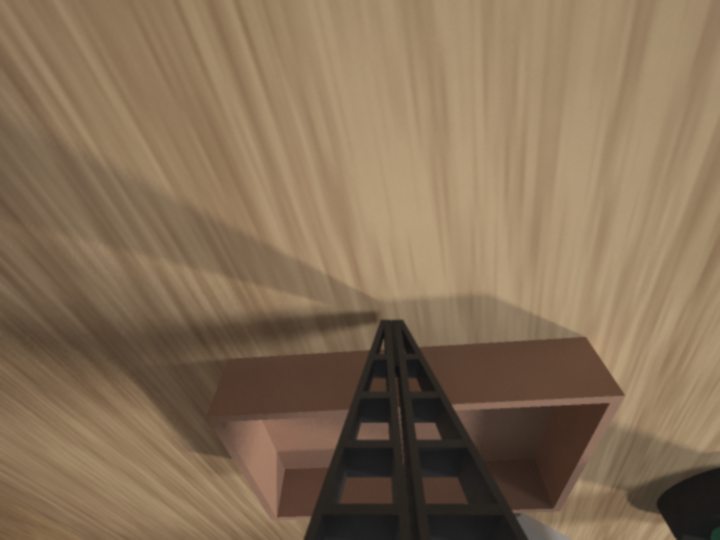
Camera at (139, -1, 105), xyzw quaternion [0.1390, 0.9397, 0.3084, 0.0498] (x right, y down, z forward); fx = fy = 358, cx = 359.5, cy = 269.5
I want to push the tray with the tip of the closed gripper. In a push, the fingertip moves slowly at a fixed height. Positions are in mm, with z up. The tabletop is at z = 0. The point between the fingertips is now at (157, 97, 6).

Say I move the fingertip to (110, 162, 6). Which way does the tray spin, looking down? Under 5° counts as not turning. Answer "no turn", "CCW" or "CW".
CW
